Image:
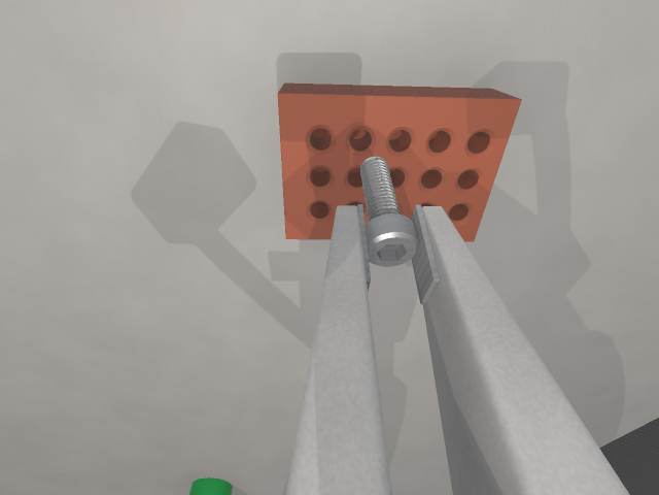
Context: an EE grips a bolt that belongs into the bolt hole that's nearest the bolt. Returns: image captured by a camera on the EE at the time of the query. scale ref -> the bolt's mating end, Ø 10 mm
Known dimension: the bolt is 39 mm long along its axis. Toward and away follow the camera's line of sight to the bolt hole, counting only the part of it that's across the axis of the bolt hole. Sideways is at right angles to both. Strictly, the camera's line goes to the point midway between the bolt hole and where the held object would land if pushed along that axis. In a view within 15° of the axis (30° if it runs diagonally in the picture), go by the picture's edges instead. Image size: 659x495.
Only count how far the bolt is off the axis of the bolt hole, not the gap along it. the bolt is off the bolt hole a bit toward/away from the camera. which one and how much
toward, 3 mm
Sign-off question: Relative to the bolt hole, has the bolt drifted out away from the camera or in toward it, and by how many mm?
In toward the camera, 3 mm
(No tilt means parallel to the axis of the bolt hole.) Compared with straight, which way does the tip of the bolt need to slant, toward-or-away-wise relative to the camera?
Away from the camera
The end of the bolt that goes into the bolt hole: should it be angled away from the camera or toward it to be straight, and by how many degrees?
Away from the camera, 16°
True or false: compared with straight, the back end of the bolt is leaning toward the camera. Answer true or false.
false
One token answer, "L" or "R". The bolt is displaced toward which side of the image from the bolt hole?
R
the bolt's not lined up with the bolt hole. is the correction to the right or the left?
to the left
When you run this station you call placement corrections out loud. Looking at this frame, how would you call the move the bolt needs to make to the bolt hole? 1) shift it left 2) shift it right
1
